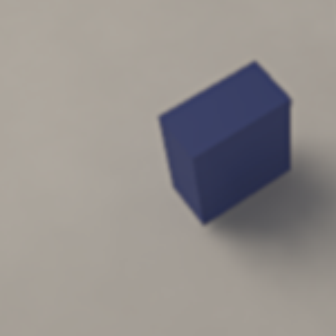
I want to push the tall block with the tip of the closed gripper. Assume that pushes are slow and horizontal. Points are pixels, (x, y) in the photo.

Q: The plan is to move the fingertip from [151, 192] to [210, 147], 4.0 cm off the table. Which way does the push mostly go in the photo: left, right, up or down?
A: right

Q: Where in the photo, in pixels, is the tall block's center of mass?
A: [228, 145]

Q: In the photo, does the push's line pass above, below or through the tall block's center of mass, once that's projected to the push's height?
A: Through it

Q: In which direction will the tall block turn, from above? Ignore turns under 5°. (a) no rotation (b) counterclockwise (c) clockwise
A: a
